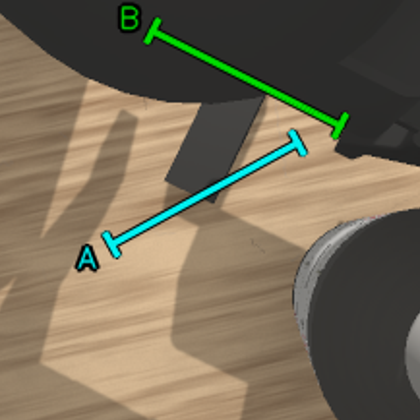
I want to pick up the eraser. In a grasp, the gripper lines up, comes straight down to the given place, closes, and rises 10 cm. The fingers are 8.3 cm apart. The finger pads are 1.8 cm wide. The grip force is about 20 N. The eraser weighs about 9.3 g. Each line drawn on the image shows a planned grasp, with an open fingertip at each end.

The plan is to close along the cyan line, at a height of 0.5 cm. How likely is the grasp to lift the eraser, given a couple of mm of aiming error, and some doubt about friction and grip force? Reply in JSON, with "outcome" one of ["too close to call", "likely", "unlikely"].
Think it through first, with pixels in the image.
Open fingertips: (111, 244) and (297, 142)
Way in: clear.
The fingers overlap it by 0.7 cm from their tips.
They meet a corner or a slope.
That's too steep for friction to hold.
Answer: {"outcome": "unlikely"}
